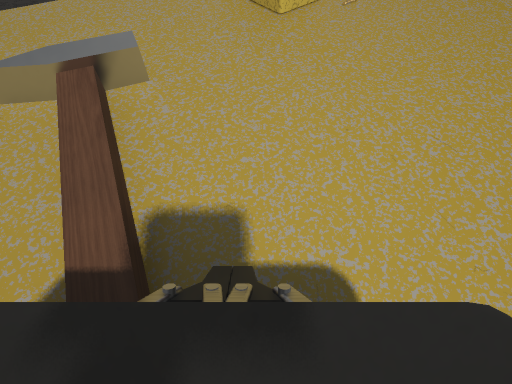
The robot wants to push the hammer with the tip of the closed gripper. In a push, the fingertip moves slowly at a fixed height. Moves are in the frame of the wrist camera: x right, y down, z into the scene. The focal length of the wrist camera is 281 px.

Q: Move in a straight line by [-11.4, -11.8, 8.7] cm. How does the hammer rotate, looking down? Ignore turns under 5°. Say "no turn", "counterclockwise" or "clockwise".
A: clockwise
